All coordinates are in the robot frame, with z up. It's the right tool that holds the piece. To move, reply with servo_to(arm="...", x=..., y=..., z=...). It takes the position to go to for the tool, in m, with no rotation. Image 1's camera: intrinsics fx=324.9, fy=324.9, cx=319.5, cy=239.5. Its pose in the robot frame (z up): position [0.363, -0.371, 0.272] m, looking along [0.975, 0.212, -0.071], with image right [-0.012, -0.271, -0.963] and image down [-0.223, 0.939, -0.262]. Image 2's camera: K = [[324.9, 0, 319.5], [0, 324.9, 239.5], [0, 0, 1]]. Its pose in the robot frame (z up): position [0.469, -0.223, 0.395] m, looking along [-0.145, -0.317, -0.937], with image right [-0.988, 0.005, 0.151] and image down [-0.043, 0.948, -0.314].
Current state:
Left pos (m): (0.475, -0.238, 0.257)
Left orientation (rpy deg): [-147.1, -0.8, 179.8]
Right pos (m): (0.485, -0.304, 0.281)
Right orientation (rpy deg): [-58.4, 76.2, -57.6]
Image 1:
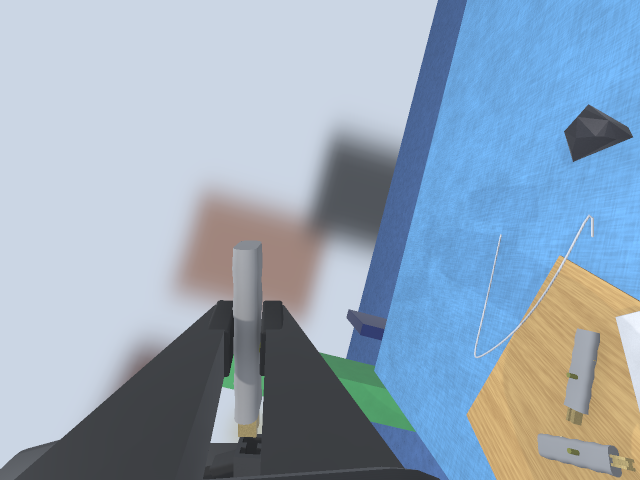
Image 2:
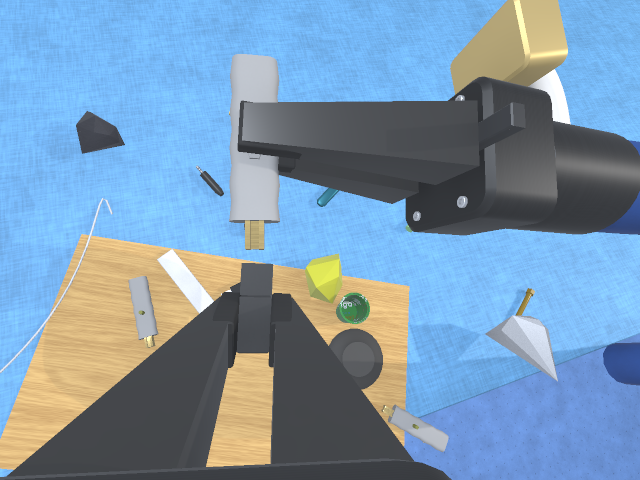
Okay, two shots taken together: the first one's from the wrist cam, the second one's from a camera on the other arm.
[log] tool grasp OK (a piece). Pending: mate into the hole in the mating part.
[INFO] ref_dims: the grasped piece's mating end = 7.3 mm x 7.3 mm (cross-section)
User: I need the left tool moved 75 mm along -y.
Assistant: servo_to(arm="left", x=0.475, y=-0.313, z=0.257)
